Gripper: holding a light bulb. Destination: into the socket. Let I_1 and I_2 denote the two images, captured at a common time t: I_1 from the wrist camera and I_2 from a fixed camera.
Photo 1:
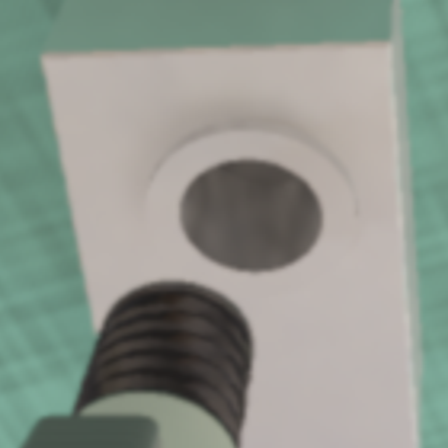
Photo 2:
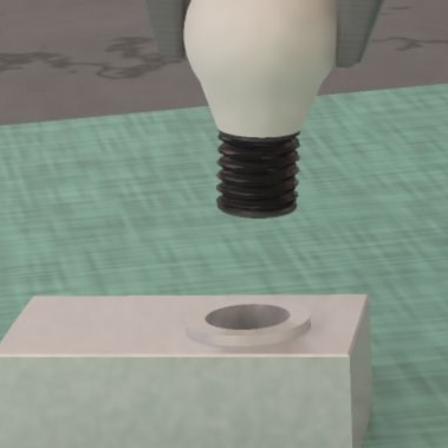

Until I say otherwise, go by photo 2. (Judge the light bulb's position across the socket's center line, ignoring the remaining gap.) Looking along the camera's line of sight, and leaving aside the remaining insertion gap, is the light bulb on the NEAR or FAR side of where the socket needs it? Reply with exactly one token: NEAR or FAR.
FAR
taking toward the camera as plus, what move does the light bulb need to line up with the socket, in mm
+5 mm
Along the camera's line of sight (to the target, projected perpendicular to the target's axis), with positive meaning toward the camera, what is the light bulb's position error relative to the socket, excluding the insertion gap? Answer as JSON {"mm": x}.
{"mm": -5}
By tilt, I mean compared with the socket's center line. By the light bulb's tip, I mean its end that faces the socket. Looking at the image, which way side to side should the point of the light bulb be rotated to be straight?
Right
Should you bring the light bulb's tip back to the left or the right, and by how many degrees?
The right, 4°
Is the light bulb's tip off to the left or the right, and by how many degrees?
The left, 4°
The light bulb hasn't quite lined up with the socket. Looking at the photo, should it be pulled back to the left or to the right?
It should be pulled back to the left.
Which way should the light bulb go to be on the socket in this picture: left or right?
left
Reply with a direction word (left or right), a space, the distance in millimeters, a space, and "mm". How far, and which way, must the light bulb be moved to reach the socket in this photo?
left 3 mm
